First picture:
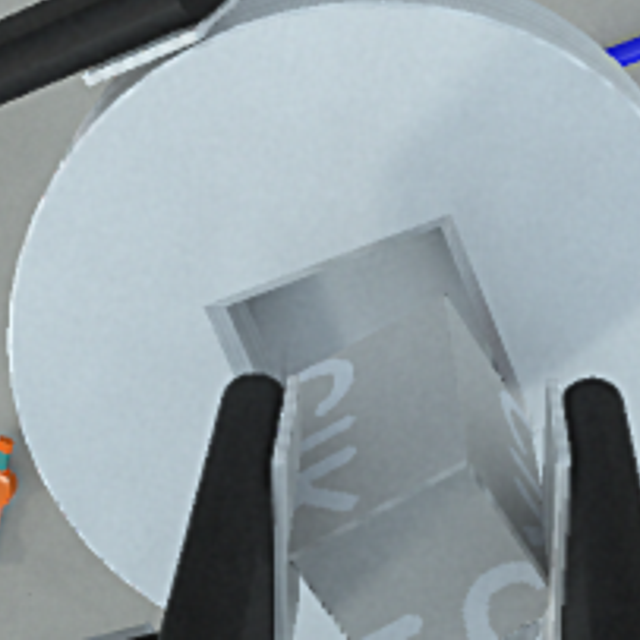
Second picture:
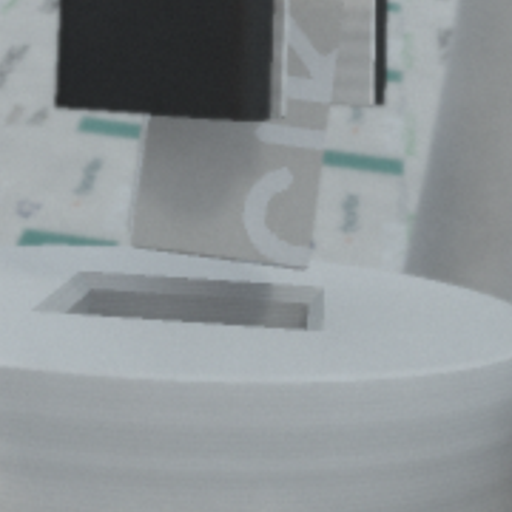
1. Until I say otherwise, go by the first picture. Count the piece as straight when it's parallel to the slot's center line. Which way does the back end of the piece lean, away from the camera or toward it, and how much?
Away from the camera, 5 degrees.
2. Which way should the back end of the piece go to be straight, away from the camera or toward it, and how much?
Toward the camera, 5 degrees.
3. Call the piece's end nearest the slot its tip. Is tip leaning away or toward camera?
toward
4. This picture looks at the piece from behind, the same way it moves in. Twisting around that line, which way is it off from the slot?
Counterclockwise.
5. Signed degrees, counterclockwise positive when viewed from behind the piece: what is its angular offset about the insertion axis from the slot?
+9
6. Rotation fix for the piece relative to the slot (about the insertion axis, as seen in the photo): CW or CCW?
CW
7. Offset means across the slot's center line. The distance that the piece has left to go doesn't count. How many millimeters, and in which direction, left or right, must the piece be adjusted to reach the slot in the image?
4 mm, left
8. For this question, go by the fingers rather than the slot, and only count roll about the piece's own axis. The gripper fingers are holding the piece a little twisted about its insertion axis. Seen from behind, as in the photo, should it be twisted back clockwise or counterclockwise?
Clockwise
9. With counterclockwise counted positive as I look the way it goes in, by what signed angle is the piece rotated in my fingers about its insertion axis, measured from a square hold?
31°
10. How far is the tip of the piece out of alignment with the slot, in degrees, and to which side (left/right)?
2 degrees, left
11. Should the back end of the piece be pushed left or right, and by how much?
Left, 2°
